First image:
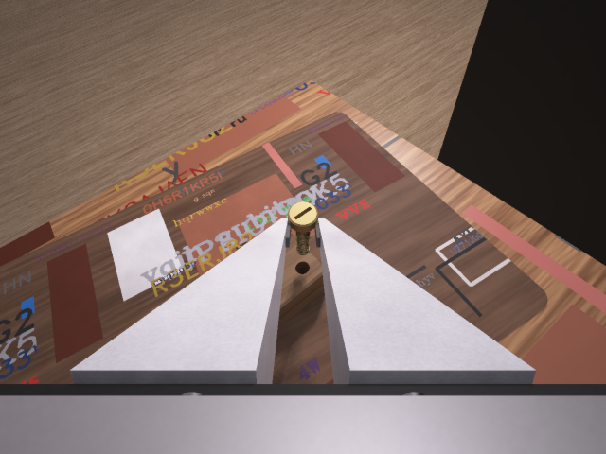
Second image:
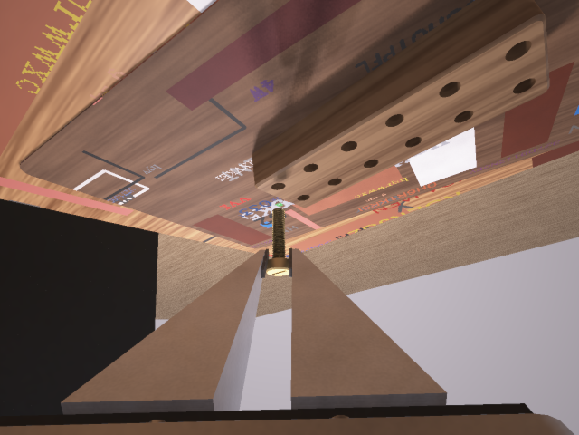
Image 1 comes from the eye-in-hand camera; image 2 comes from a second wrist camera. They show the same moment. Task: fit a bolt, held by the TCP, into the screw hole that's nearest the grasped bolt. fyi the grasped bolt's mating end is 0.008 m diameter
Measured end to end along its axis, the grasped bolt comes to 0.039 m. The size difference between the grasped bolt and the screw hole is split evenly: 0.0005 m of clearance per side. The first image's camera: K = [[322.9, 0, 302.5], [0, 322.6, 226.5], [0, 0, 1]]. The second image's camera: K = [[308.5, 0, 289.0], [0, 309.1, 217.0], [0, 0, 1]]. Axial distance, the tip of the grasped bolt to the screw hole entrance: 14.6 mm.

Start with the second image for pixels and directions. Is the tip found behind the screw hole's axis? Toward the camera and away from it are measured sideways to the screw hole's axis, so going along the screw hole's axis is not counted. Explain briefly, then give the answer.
The second image: tip at [278, 210], screw hole at [278, 186]
The first image: tip at [303, 250], screw hole at [302, 267]
Let g be the gap along the axis, d the offset away from the second image's camera, and s the offset to the right in the second image
s ≈ -1.9 mm
In the second image it looks 14.8 mm out along the axis: 0.87 g + 0.49 d = 14.8
In the first image it looks 10.2 mm out along the axis: 0.47 g + 0.86 d + 0.19 s = 10.2
Solving: g = 14.6 mm, d = 4.3 mm
=> Yes

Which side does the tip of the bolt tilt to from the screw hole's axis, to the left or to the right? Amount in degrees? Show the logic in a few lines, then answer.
Tip at [278, 210]
30 mm back along its center line: [278, 256]
If it were straight, that would be at [284, 256]
The difference has a component of 5.6 px to the left
At about 1.72 px/mm, that's 5.6 / 1.72 = 3.3 mm
Its back end leans asin(3.3 / 30) = 6° that way, so its tip points to the right
=> Right, 6°

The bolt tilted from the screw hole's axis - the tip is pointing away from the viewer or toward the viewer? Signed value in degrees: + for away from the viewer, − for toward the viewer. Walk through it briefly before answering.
If it were straight, the bolt would be seen about 65° from end-on
It's seen about 62° from end-on
Its back end leans 65 - 62 = 3° toward the viewer, so its tip points away from the viewer
=> +3
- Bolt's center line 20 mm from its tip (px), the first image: [303, 233]
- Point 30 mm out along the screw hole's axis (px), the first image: [296, 243]
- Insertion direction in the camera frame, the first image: [0.11, 0.56, 0.82]
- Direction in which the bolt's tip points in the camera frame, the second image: [-0.02, -0.90, 0.44]
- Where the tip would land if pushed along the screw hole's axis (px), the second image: [275, 190]
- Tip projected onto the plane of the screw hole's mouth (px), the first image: [305, 261]

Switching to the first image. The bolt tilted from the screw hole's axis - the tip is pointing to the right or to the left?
Left

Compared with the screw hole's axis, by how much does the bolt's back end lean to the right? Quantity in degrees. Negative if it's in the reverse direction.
+6
